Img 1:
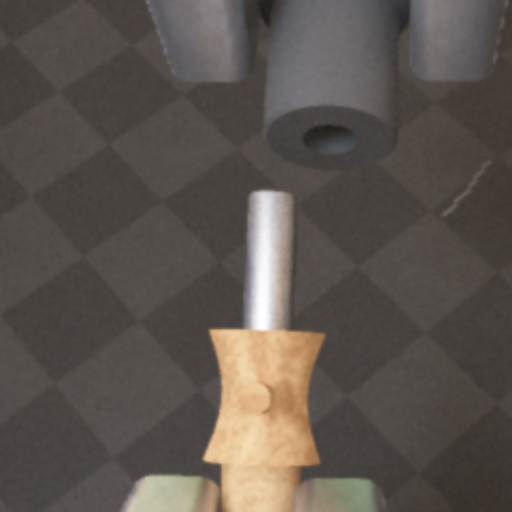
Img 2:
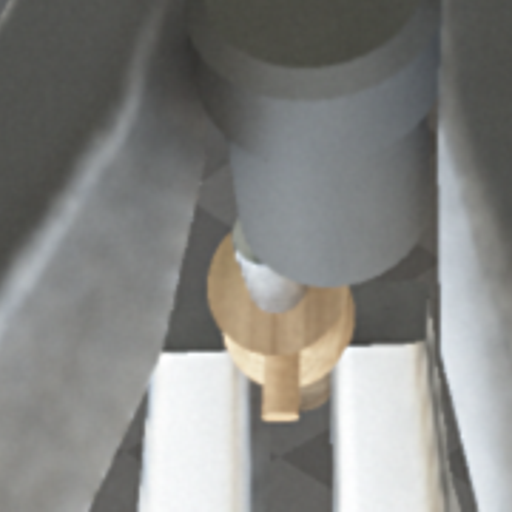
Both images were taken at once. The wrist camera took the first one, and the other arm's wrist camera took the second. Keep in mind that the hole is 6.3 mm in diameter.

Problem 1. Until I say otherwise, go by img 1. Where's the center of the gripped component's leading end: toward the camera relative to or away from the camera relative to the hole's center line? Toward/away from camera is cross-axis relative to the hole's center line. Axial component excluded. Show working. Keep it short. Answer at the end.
Img 1: tip at (274, 195), hole at (330, 139)
Img 2: tip at (265, 233), hole at (335, 202)
Let g be the gap along the axis, d the offset away from img 1's camera, and s the offset to the right in img 1
s ≈ -5.9 mm
In img 1 it looks 6.3 mm out along the axis: 0.86 g + 0.5 d + 0.01 s = 6.3
In img 2 it looks 1.7 mm out along the axis: 0.56 g - 0.83 d + 0.03 s = 1.7
Solving: g = 6.3 mm, d = 2.0 mm
=> away
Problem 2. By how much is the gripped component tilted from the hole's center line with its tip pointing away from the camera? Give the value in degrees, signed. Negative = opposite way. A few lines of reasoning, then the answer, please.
If it were straight, the gripped component would be seen about 63° from end-on
It's seen about 80° from end-on
Its back end leans 80 - 63 = 17° away from the camera, so its tip points toward the camera
=> -17
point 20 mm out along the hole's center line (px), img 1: (324, 306)
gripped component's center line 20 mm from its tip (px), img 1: (265, 377)
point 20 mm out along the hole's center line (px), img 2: (348, 338)
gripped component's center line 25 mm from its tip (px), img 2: (286, 307)
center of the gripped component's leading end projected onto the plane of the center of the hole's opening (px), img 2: (259, 187)
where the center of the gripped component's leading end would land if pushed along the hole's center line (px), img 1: (276, 145)
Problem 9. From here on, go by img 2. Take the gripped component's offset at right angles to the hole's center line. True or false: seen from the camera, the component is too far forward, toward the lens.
False
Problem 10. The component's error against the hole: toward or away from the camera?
Away
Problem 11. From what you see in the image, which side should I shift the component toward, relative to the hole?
The right
